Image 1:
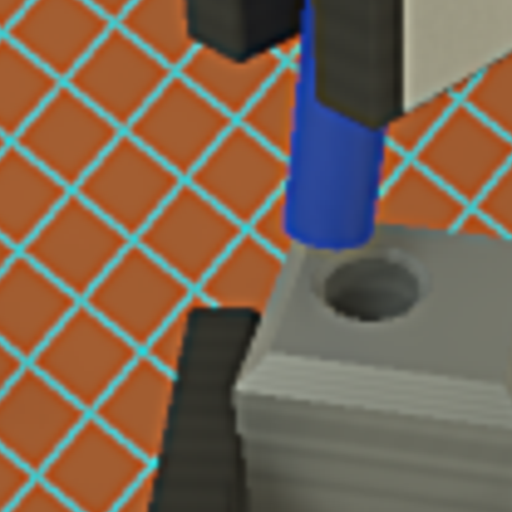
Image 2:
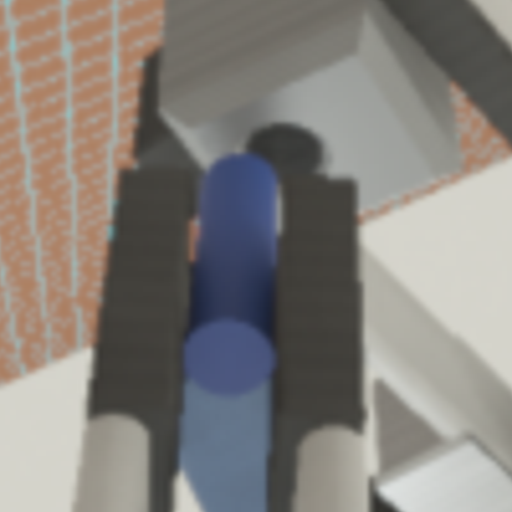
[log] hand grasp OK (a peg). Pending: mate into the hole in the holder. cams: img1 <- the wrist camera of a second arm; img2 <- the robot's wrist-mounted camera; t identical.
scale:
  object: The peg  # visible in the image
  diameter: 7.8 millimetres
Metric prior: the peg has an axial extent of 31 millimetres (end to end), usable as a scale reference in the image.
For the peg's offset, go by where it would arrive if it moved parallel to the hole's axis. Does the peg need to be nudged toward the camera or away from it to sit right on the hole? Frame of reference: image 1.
Toward it
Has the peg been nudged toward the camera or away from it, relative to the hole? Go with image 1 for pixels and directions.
Away from it
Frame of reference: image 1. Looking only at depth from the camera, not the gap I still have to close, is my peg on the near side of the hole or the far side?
It's on the far side.
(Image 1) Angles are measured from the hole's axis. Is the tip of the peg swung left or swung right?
It's swung left.
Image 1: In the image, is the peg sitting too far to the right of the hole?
No
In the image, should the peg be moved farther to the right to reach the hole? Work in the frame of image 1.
Yes
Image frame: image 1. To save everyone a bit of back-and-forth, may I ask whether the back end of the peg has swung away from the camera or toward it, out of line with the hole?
Away
